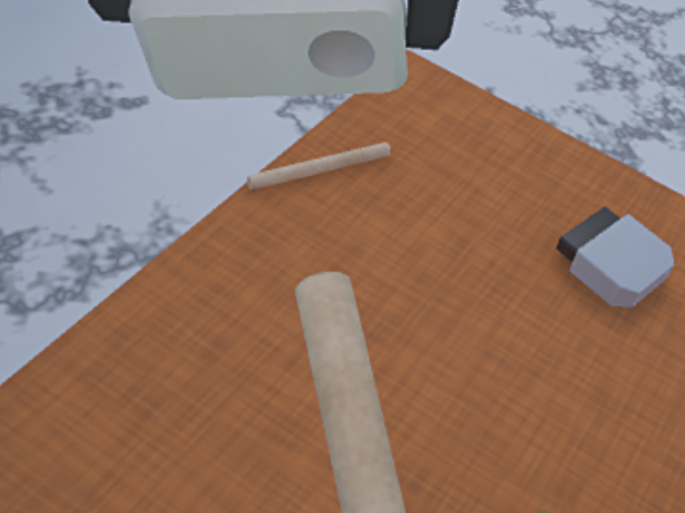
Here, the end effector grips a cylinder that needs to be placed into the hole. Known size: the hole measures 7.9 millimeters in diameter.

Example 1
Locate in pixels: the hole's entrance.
(341, 54)
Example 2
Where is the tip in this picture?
(322, 281)
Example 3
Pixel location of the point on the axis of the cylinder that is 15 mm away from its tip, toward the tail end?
(351, 412)
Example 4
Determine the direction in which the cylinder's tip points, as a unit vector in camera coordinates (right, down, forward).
[-0.27, -0.88, 0.39]
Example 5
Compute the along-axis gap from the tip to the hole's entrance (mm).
27
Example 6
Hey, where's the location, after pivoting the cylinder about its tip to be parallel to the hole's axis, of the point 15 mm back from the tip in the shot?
(317, 408)
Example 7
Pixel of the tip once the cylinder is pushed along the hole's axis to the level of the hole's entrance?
(328, 101)
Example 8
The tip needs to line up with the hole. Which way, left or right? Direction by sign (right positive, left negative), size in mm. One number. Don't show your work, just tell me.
1
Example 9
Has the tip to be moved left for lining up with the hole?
no
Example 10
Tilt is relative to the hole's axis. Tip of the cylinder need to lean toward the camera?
No
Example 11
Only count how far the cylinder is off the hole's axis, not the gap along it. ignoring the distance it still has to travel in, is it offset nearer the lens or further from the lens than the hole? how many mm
further from the lens, 8 mm
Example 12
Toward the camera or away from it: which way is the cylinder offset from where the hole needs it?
Away
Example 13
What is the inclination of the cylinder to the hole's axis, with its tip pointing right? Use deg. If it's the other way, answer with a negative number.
-13
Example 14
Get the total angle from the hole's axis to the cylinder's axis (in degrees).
16
